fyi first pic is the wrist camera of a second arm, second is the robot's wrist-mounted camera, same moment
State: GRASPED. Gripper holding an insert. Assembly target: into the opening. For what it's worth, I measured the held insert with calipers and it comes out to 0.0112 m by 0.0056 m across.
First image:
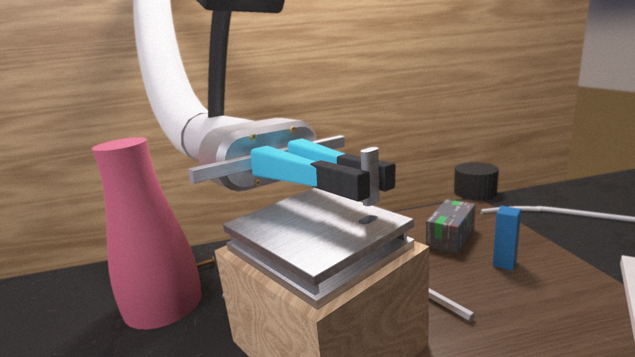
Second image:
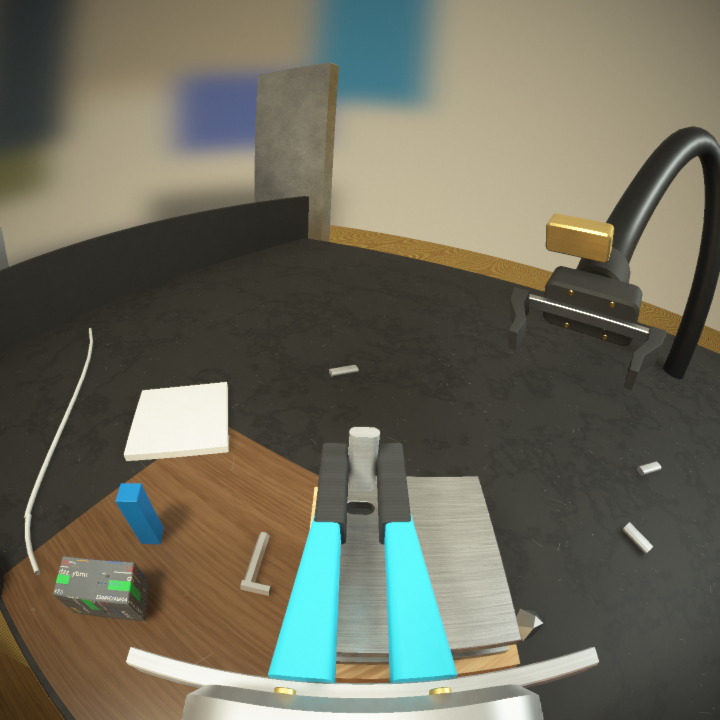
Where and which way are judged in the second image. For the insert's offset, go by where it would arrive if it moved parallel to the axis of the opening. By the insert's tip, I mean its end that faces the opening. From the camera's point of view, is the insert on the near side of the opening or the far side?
The far side.

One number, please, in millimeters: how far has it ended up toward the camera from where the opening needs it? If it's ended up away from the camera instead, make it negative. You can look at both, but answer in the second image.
-3 mm

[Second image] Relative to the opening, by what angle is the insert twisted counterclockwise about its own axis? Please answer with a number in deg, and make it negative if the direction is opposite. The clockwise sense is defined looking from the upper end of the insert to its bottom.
0
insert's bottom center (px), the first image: (371, 202)
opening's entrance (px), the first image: (368, 219)
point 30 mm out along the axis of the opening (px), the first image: (365, 170)
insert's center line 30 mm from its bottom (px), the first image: (369, 150)
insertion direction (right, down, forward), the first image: [0.09, 0.94, 0.34]
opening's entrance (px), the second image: (359, 507)
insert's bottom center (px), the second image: (361, 486)
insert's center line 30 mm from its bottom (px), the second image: (364, 433)
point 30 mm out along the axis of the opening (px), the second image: (364, 460)
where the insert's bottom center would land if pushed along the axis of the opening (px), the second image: (359, 502)
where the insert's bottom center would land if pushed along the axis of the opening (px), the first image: (372, 220)
